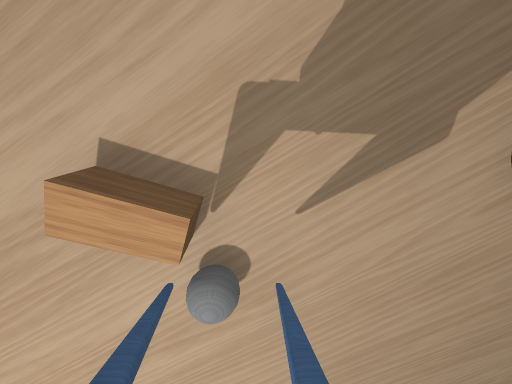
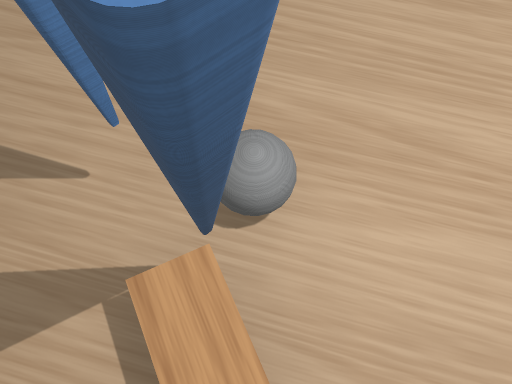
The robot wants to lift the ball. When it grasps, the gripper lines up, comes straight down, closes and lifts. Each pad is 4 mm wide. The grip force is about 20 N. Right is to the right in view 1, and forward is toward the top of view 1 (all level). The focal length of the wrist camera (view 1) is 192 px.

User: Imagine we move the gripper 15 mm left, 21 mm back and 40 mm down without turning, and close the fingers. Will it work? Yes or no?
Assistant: No

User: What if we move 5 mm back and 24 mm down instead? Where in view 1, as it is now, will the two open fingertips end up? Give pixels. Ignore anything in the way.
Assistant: [185, 263] and [270, 264]

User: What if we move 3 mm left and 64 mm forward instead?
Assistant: [147, 180] and [274, 184]

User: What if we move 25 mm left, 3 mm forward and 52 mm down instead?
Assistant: [164, 234] and [238, 235]

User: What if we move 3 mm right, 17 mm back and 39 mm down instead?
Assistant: [197, 263] and [272, 263]

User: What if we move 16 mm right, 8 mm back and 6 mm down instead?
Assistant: [204, 286] and [298, 286]

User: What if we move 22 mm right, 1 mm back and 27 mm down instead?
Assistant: [217, 255] and [299, 256]

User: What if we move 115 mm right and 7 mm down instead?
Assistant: [356, 270] and [444, 270]

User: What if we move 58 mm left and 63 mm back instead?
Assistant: [101, 359] and [191, 357]
